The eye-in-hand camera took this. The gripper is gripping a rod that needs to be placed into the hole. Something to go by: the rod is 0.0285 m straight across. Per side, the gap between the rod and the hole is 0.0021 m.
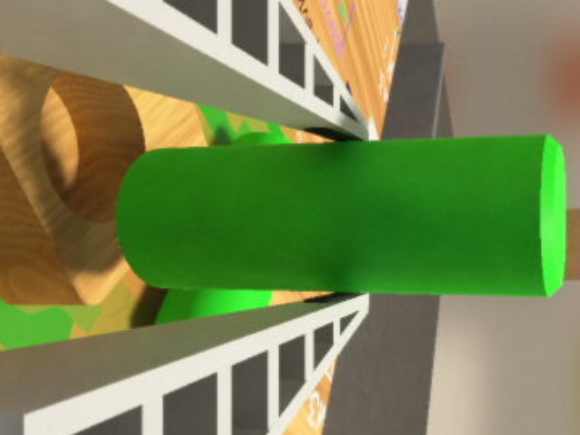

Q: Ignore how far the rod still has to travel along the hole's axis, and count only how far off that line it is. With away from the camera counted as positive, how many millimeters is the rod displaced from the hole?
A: -2.3 mm
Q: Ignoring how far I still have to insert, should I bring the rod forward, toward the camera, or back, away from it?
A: I should bring it back.
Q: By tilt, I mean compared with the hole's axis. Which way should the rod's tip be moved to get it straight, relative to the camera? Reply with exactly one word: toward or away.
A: toward
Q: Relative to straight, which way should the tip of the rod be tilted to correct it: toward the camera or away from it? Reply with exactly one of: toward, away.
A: toward
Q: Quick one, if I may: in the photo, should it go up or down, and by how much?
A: Up, 15.4 mm
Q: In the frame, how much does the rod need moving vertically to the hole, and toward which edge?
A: 15.4 mm, toward the top edge
